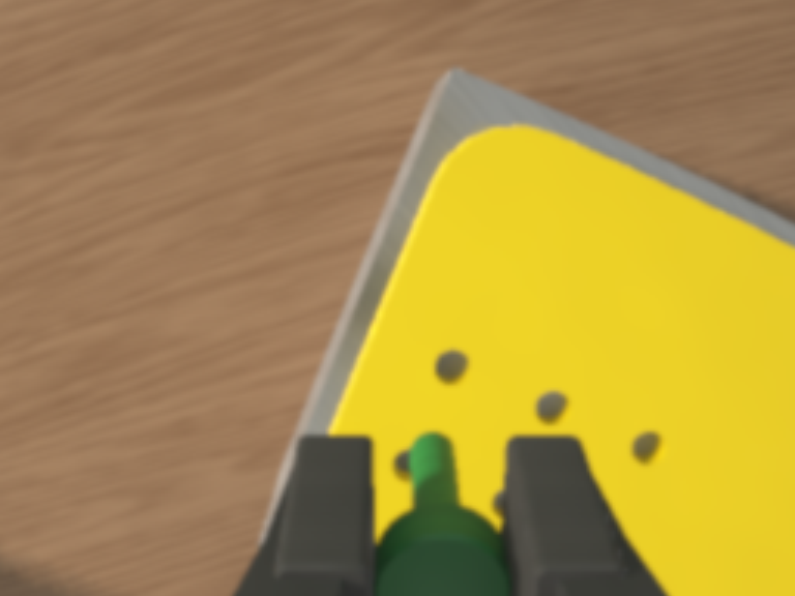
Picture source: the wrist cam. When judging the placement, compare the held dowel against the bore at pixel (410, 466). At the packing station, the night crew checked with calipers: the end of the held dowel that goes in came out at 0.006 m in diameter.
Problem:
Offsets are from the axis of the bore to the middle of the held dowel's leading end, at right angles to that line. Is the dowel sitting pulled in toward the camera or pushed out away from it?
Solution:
Pulled in toward the camera, 21 mm.
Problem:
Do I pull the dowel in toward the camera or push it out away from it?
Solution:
Push it out away from the camera, 21 mm.
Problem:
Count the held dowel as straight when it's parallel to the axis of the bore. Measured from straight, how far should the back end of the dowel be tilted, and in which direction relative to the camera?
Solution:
10°, toward the camera
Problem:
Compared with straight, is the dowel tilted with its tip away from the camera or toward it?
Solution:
It's tilted with its tip toward the camera.
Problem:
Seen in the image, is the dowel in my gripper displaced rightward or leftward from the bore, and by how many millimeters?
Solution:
Rightward, 4 mm
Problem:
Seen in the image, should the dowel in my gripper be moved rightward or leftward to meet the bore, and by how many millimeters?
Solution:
Leftward, 4 mm
